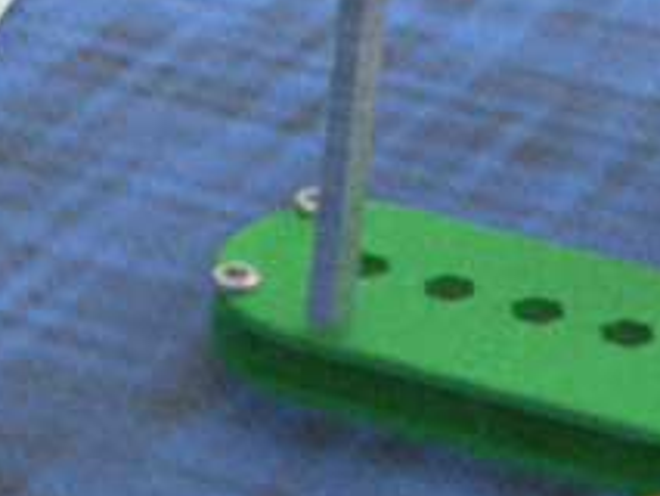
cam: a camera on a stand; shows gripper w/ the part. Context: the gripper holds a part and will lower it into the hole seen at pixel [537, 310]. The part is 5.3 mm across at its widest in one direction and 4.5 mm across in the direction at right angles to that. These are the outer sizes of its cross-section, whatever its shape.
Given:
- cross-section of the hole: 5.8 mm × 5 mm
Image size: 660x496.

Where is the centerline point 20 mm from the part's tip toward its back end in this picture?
(348, 127)
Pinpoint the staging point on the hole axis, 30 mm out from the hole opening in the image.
(543, 33)
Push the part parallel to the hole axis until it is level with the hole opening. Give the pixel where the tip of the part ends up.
(328, 330)
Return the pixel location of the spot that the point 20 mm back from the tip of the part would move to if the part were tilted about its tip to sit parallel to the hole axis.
(328, 133)
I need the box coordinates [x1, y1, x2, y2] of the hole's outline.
[510, 296, 564, 324]
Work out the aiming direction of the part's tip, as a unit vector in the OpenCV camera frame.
[-0.07, 0.96, 0.26]
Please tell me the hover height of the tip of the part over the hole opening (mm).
1.4
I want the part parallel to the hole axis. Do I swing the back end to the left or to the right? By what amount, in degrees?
5° left
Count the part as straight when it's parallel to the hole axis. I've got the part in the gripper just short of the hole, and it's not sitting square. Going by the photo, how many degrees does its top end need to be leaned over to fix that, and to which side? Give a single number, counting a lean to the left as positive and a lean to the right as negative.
5°
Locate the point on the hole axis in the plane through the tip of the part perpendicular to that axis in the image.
(537, 297)
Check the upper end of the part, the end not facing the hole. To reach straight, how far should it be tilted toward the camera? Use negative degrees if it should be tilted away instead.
5°
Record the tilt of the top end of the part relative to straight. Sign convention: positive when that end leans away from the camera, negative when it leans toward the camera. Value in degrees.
5°
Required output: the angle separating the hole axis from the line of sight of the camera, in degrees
61
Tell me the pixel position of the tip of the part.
(328, 318)
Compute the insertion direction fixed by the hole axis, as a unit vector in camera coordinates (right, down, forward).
[0.03, 0.94, 0.34]
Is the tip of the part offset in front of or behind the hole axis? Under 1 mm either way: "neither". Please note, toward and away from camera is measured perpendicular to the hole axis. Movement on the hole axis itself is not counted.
In front
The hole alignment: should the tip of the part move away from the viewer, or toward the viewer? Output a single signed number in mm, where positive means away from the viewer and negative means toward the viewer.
5.4
